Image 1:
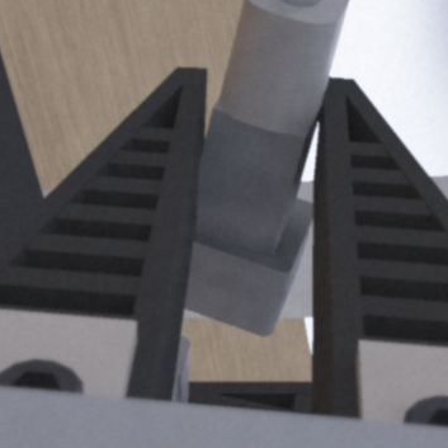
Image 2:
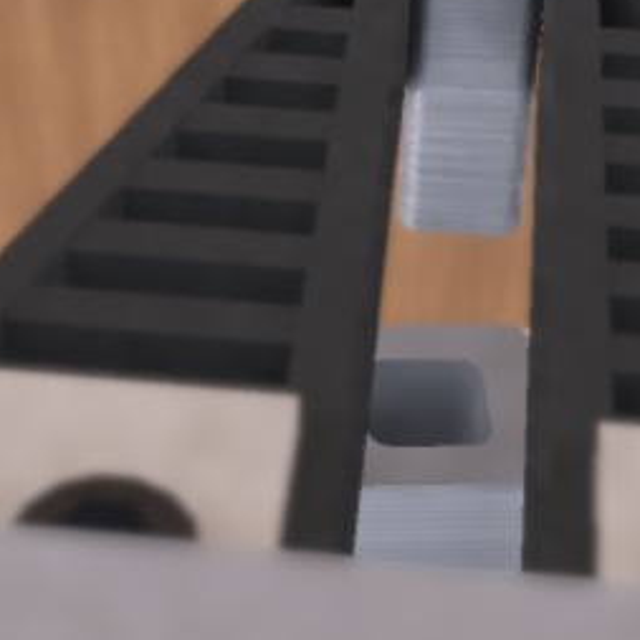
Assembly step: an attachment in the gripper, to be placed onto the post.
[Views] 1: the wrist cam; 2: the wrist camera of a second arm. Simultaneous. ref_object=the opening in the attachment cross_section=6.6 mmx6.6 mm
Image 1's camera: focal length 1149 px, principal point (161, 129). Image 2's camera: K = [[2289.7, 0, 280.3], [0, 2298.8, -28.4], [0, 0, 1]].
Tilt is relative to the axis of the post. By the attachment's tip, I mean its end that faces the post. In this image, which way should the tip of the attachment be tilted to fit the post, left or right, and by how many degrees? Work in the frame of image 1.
Right, 9.0 degrees
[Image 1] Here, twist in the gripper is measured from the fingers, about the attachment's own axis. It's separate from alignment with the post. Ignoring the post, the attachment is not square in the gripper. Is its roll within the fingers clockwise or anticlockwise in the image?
Clockwise
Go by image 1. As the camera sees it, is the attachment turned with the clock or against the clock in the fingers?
with
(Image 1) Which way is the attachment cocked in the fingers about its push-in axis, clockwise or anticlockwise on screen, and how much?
clockwise, 12.4°
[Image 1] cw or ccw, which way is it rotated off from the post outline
cw
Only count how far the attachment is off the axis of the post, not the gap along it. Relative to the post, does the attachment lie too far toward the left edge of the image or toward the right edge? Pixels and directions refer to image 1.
It lies too far toward the right edge.
